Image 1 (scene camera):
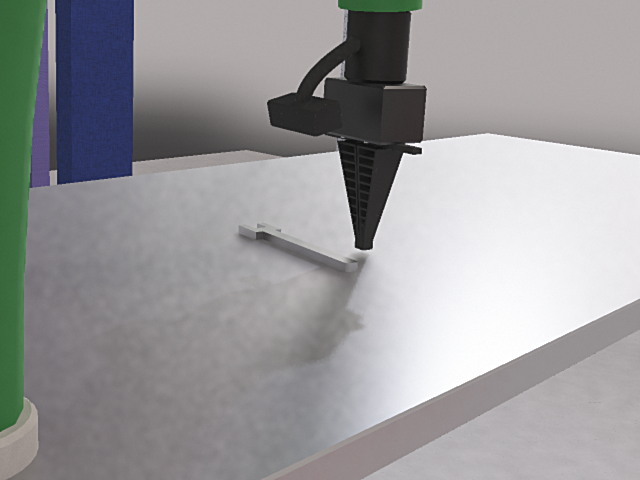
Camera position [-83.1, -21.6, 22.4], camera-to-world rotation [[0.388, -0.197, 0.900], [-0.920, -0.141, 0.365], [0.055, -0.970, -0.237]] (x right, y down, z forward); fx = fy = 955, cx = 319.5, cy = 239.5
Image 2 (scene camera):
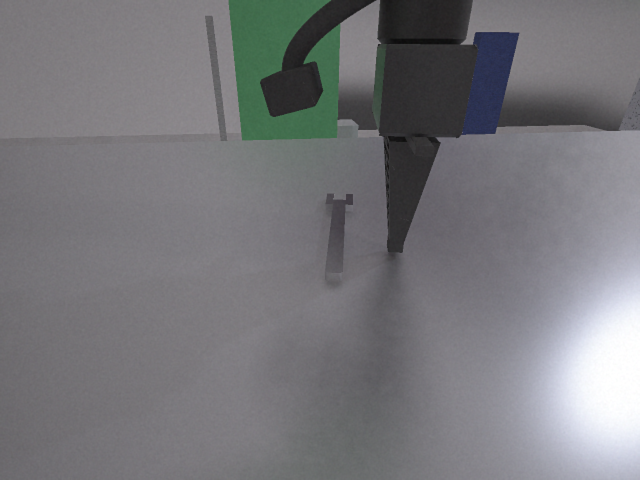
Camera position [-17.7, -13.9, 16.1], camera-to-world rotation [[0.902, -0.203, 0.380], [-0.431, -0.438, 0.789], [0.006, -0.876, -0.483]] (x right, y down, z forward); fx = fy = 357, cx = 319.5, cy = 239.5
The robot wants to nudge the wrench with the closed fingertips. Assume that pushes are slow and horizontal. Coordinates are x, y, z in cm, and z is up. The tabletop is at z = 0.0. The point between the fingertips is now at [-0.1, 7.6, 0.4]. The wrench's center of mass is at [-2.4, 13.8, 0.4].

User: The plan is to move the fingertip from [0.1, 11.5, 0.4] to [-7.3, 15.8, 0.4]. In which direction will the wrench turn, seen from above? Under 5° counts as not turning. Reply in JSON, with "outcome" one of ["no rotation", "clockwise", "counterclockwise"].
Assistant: {"outcome": "clockwise"}
